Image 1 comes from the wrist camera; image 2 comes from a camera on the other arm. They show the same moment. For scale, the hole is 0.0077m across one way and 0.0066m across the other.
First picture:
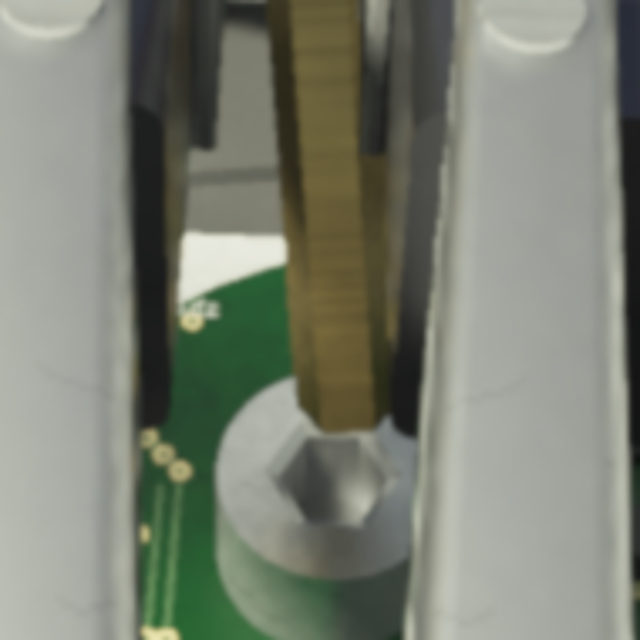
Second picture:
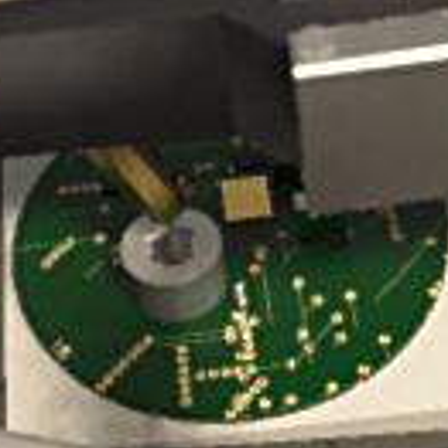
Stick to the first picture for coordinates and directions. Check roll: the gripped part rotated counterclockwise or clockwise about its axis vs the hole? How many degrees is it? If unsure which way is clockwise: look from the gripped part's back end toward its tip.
1° counterclockwise
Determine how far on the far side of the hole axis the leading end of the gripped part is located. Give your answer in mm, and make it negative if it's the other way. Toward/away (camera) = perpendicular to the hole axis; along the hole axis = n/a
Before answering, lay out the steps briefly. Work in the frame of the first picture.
The first picture: tip at [348, 409], hole at [333, 471]
The second picture: tip at [168, 208], hole at [171, 245]
Let g be the gap along the axis, d the offset away from the first picture's camera, and s the offset to the right in the first picture
s ≈ 0.8 mm
In the first picture it looks 4.0 mm out along the axis: 0.54 g + 0.84 d = 4.0
In the second picture it looks 0.6 mm across the axis (right is positive): -1.0 d + 0.09 s = 0.6
Solving: g = 8.2 mm, d = -0.5 mm
Answer: -0.5
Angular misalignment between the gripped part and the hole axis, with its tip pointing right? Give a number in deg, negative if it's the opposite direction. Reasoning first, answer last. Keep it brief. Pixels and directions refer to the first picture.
Tip at [348, 409]
20 mm back along its center line: [331, 146]
If it were straight, that would be at [360, 220]
The difference has a component of 33.8 px left
At about 15.72 px/mm, that's 33.8 / 15.72 = 2.2 mm
Its back end leans asin(2.2 / 20) = 6° that way, so its tip points right
Answer: 6
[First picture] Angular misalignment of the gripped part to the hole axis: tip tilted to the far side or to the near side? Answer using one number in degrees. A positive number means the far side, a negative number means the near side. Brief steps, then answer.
If it were straight, the gripped part would be seen about 34° from end-on
It's seen about 55° from end-on
Its back end leans 55 - 34 = 21° to the far side, so its tip points to the near side
Answer: -21
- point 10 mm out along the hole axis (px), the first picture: [338, 386]
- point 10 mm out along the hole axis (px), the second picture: [164, 206]
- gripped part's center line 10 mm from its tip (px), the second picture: [140, 177]
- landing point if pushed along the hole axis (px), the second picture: [173, 241]
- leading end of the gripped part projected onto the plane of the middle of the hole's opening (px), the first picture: [344, 479]
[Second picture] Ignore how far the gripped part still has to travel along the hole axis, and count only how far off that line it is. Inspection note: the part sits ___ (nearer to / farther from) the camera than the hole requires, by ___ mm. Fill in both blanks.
Farther from, 0.8 mm
